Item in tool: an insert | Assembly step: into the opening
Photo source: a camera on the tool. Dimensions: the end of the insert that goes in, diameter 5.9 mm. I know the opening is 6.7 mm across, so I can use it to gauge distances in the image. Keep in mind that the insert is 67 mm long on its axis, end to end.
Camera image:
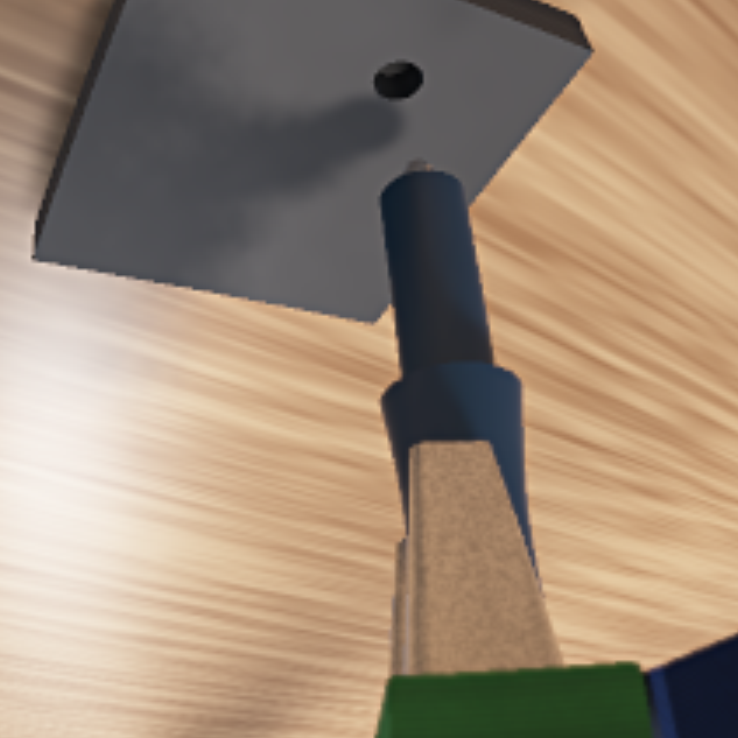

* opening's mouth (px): [398, 80]
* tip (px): [417, 166]
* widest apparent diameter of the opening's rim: 51 px
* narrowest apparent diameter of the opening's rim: 38 px
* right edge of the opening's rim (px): [423, 74]
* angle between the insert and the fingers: 8°
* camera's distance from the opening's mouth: 13.7 cm
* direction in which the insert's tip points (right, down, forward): [-0.03, -0.89, 0.46]
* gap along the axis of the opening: 10 mm
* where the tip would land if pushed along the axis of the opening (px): [404, 113]
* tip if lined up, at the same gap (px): [412, 133]
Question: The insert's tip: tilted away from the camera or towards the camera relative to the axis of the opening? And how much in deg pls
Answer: 3° towards
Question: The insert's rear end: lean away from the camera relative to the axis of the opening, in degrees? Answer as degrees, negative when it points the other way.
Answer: 3
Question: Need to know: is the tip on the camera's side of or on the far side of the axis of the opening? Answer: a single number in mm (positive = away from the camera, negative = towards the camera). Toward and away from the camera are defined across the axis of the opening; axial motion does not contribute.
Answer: 6
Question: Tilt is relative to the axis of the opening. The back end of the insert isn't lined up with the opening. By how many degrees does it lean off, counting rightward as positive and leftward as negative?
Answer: -4°
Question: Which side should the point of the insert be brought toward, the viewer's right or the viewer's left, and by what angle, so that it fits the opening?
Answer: The viewer's left, 4°
